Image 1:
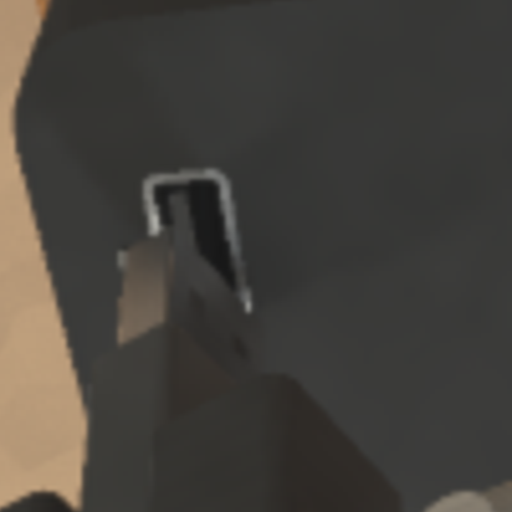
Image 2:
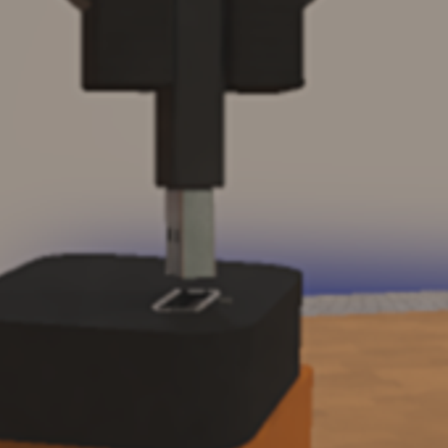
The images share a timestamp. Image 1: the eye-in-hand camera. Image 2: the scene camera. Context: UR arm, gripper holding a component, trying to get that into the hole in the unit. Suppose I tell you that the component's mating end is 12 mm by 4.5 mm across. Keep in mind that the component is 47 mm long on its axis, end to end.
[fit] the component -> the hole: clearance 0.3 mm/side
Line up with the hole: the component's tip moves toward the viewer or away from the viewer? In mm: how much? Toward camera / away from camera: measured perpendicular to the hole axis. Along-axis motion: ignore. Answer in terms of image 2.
toward, 1 mm
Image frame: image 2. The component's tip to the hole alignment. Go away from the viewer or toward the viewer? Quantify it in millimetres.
toward, 1 mm
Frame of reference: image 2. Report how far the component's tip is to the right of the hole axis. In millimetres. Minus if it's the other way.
0
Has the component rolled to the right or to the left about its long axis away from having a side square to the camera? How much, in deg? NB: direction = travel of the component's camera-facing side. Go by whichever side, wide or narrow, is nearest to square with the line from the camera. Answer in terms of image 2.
right, 11.4°
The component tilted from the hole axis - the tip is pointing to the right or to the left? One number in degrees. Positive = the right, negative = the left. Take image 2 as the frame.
1.5
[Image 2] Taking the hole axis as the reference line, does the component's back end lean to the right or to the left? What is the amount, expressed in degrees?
left, 1.5°
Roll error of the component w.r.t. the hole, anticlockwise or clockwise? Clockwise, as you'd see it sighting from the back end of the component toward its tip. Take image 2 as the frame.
anticlockwise
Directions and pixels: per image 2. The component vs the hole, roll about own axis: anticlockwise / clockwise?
anticlockwise
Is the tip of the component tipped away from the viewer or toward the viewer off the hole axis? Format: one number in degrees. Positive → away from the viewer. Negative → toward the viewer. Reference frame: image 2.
-7.1
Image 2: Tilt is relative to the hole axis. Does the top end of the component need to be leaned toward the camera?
Yes
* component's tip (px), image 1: (196, 288)
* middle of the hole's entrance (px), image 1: (198, 252)
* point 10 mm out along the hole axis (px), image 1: (183, 330)
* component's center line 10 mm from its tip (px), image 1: (192, 379)
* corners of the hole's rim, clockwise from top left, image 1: (150, 183), (217, 177), (243, 318), (180, 323)
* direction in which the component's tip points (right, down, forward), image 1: [0.05, -0.77, 0.64]
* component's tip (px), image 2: (189, 276)
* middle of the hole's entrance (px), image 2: (187, 300)
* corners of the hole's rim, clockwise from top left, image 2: (156, 308), (181, 290), (215, 292), (193, 310)
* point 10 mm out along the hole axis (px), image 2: (188, 227)
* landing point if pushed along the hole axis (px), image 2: (188, 298)
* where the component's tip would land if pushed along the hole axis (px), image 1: (200, 264)
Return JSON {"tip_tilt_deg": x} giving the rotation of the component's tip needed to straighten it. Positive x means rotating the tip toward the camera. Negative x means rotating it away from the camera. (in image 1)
{"tip_tilt_deg": -5.1}
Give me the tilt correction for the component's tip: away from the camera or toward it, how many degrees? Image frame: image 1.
Away from the camera, 5.1°
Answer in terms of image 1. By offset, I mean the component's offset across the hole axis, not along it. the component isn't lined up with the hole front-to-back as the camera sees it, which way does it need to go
forward, toward the camera
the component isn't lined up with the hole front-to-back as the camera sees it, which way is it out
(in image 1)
back, away from the camera
